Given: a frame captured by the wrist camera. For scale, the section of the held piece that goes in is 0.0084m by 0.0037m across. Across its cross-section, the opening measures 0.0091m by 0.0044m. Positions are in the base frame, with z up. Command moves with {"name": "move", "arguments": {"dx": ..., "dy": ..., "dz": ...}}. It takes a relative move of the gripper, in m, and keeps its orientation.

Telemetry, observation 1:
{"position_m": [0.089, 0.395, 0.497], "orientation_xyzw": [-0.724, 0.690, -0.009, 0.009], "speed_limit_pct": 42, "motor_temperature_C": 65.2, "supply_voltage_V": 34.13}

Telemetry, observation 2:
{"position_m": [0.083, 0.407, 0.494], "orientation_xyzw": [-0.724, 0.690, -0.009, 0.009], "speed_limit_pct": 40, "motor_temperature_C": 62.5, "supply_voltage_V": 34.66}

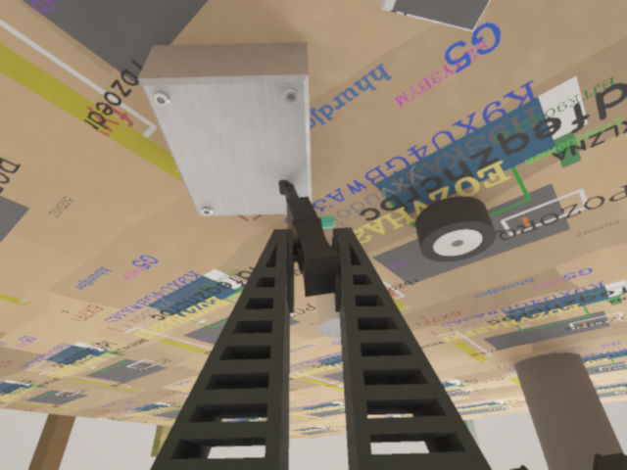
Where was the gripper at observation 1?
[0.089, 0.395, 0.497]
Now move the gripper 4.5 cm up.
{"name": "move", "arguments": {"dx": 0.000, "dy": 0.000, "dz": 0.045}}
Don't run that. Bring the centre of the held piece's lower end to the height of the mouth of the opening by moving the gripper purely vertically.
{"name": "move", "arguments": {"dx": 0.000, "dy": 0.000, "dz": -0.002}}
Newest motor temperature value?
62.5 C
